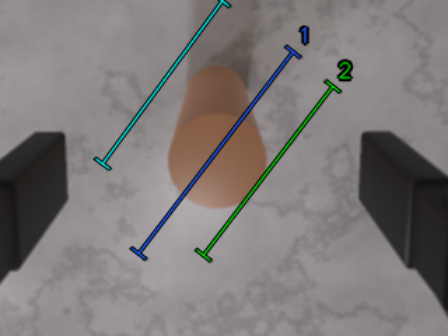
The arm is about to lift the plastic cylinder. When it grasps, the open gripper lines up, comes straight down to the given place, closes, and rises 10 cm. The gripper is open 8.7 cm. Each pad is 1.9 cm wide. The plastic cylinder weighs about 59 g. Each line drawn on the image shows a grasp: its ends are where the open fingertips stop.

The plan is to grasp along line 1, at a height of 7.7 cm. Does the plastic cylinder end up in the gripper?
Yes.
